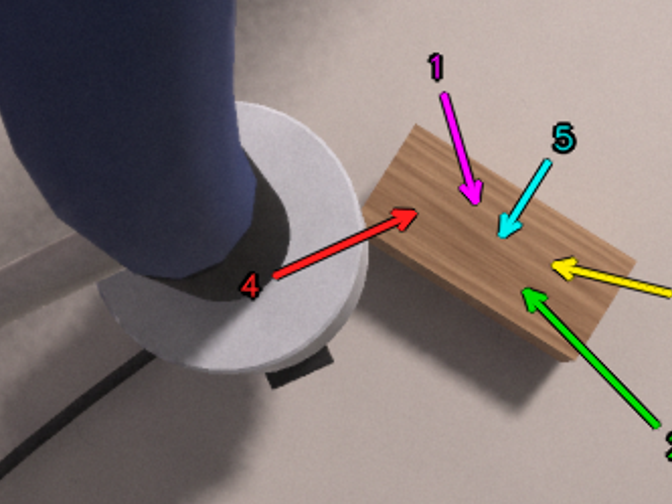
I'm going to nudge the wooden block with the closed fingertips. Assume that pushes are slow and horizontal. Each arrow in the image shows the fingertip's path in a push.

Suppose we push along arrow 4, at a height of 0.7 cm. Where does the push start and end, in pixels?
From [276, 275] to [412, 213]

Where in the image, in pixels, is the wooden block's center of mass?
[491, 247]

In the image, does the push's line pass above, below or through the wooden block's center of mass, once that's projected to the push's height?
Above it

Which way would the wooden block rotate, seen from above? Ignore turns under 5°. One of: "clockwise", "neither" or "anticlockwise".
clockwise
